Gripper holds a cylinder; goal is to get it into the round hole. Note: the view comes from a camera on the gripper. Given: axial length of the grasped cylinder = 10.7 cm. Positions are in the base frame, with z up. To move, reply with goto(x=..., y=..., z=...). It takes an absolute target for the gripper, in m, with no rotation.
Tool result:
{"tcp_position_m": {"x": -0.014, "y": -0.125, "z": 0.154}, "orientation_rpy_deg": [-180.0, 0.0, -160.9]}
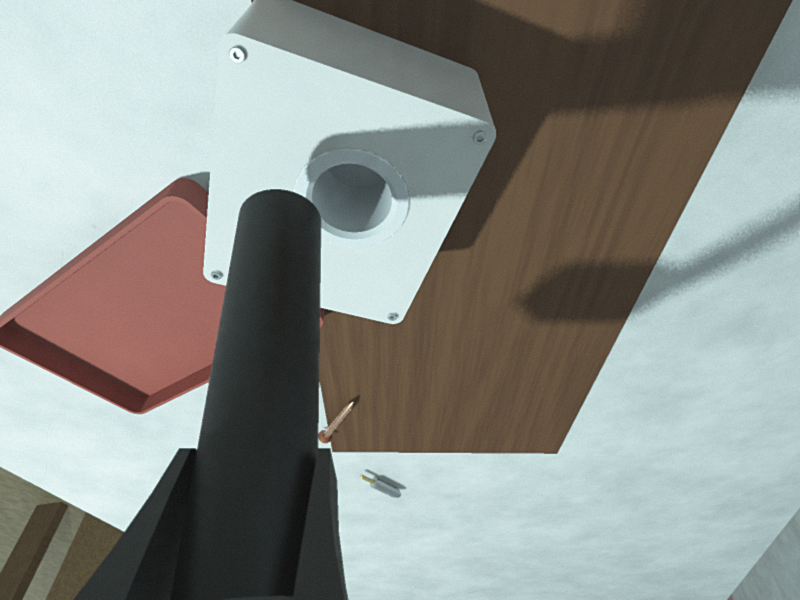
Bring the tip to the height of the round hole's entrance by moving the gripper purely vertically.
goto(x=-0.014, y=-0.125, z=0.130)
